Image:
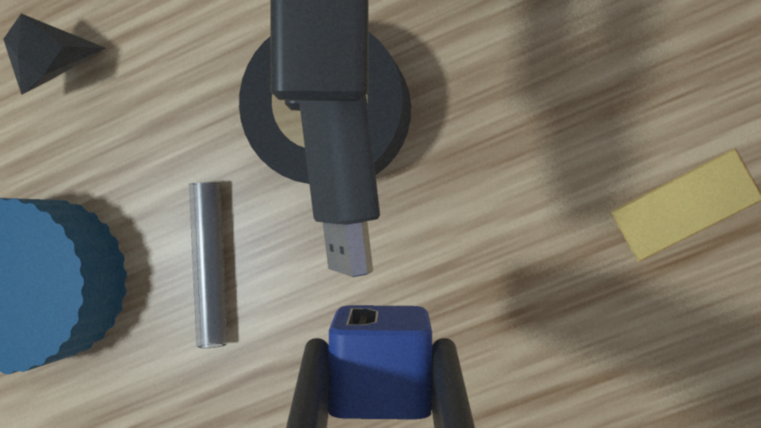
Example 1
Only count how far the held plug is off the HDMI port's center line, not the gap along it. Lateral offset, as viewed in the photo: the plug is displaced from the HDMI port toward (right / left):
Left

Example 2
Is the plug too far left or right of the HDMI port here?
left

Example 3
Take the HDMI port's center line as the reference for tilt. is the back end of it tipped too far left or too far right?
left

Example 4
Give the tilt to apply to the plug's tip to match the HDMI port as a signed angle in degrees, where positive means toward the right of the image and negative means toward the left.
-6.9°

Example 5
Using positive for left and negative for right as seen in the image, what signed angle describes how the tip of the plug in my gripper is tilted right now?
-6.9°

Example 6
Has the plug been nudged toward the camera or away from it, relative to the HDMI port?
Toward it
